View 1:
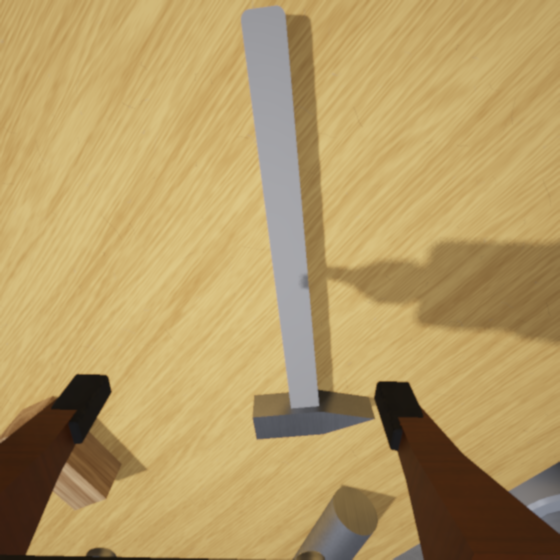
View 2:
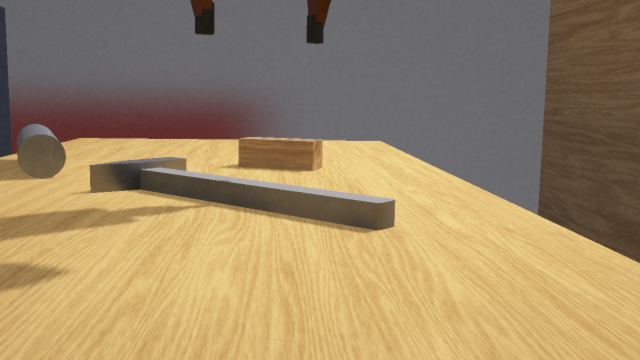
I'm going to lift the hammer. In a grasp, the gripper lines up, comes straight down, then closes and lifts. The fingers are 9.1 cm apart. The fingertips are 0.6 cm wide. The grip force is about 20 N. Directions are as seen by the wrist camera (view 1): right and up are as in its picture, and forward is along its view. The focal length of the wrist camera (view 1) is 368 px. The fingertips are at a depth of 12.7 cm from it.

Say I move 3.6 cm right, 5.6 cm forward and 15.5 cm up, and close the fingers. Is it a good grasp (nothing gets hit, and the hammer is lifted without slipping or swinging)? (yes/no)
no

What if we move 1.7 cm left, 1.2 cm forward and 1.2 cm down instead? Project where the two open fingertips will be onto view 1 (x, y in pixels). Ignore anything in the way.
(80, 407) and (322, 413)

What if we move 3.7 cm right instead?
(219, 383) and (482, 389)
